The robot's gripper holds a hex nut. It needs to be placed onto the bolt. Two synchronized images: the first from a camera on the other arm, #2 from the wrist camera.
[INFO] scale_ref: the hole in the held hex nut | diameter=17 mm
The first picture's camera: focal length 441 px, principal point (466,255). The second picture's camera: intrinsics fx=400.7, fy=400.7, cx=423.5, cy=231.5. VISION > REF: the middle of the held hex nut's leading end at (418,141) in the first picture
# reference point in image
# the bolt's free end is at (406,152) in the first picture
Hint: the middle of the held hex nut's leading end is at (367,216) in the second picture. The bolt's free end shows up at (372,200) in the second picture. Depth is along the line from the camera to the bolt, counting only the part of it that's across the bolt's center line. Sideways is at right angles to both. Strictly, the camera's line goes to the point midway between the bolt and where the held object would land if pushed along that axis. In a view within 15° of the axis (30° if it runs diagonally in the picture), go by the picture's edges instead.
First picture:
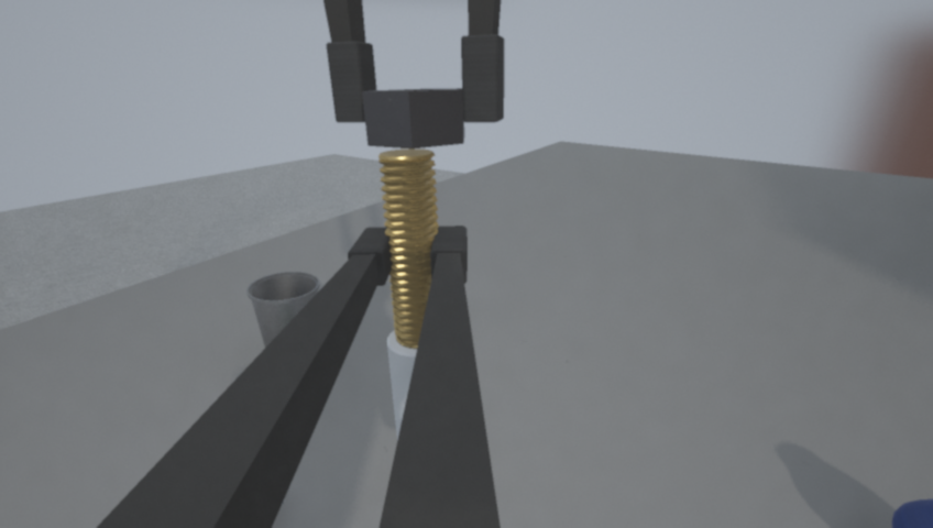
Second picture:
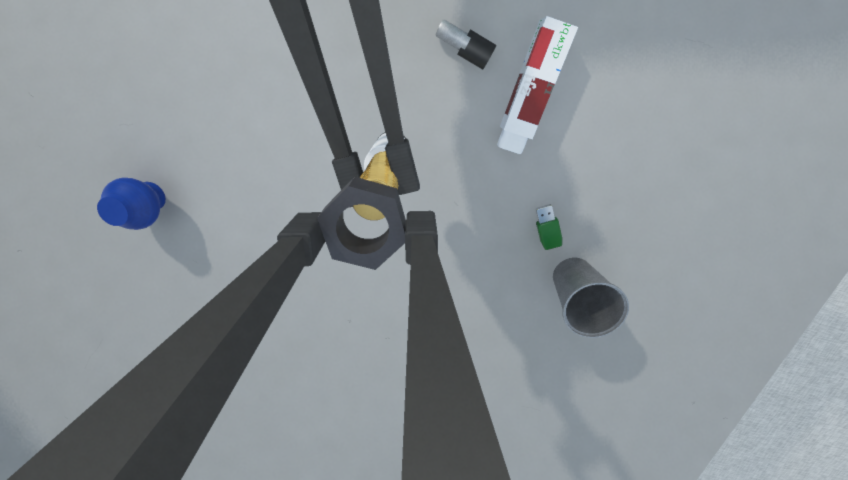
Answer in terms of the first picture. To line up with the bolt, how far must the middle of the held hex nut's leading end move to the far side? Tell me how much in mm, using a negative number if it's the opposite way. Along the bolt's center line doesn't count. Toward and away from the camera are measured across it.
-4
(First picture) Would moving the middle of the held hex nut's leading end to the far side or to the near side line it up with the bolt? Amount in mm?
4 mm to the near side
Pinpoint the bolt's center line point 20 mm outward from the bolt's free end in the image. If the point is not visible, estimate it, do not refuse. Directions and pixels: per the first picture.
(400,73)
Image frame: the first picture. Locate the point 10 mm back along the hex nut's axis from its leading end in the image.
(416,103)
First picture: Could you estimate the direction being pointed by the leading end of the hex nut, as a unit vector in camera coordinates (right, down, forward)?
[0.02, 0.93, 0.37]
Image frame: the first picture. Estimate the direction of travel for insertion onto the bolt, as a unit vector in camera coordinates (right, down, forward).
[0.02, 0.93, 0.37]
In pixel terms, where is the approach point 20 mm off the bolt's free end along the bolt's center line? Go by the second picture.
(366,218)
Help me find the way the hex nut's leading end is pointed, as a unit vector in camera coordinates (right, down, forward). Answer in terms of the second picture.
[-0.01, -0.35, 0.94]
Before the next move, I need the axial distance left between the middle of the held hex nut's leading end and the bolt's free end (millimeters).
2
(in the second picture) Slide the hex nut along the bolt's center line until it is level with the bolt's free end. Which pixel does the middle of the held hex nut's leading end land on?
(368,214)
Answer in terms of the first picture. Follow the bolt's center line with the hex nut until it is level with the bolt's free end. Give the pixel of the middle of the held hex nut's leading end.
(419,150)
